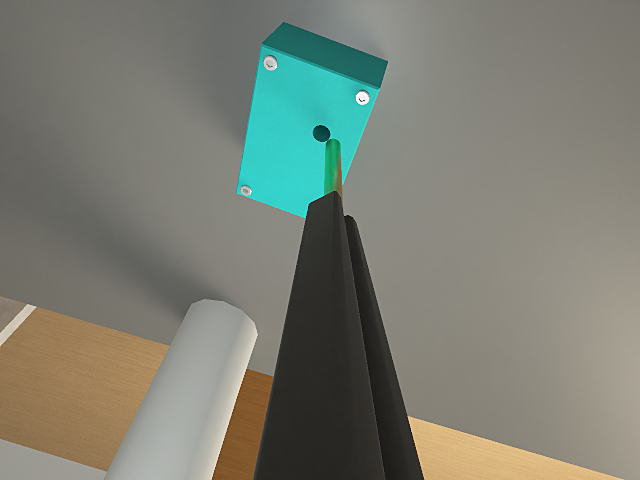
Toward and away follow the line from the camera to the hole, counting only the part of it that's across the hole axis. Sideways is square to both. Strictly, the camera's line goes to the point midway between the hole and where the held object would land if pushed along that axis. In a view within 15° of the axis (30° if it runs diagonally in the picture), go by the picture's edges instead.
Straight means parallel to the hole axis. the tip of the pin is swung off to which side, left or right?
left

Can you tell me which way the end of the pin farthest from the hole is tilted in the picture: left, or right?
Right

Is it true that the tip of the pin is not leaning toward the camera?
Yes

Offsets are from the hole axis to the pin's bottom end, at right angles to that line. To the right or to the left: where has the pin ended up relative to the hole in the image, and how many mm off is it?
To the right, 6.7 mm
